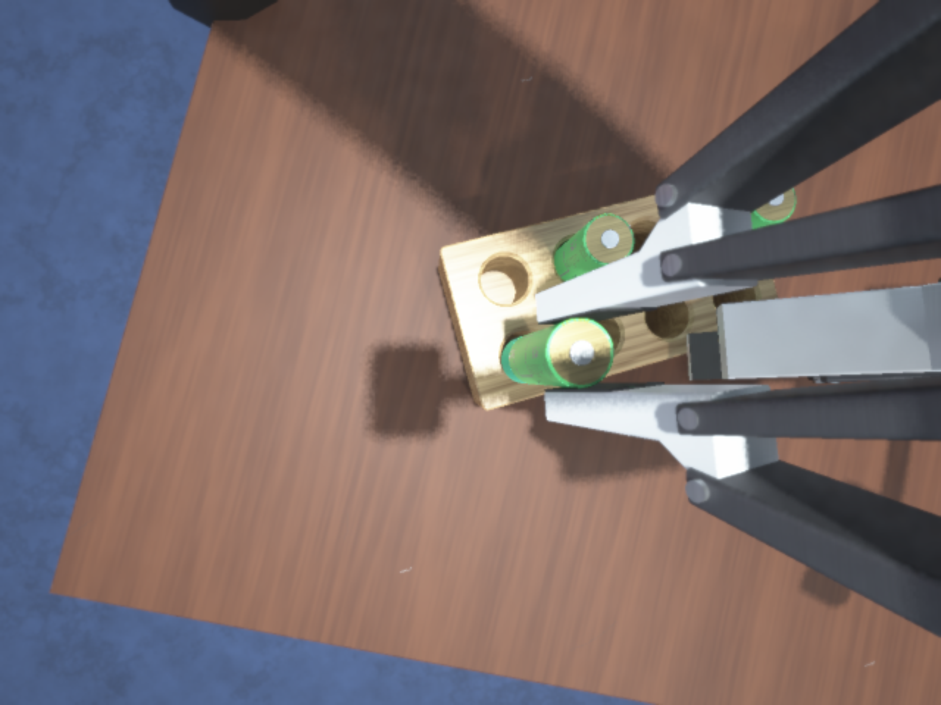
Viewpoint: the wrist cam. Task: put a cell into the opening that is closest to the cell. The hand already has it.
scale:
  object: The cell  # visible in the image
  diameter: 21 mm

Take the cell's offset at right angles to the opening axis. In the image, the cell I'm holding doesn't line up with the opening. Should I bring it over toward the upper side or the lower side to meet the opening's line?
upper

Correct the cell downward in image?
No

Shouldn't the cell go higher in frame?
Yes

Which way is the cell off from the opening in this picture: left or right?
left
